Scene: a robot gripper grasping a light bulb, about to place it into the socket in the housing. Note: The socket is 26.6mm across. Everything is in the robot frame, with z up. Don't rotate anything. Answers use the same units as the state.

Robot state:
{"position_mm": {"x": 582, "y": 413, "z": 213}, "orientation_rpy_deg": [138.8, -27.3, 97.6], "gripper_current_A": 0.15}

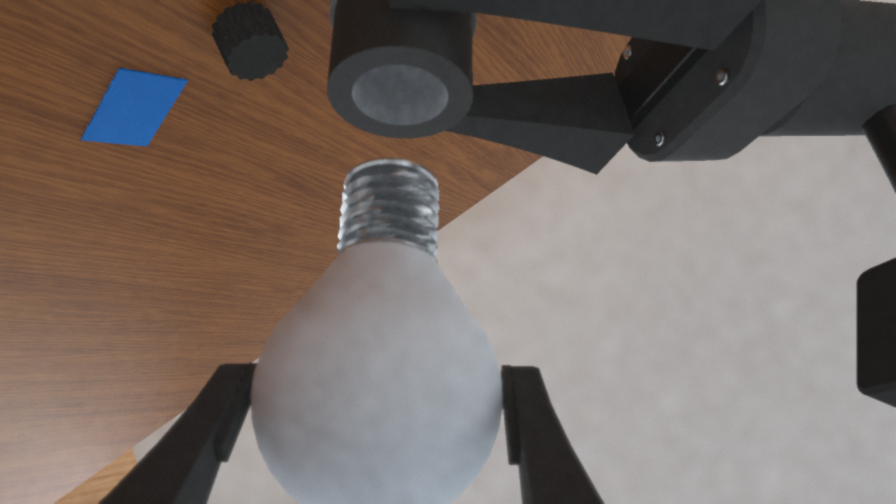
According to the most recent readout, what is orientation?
[138.8, -27.3, 97.6]
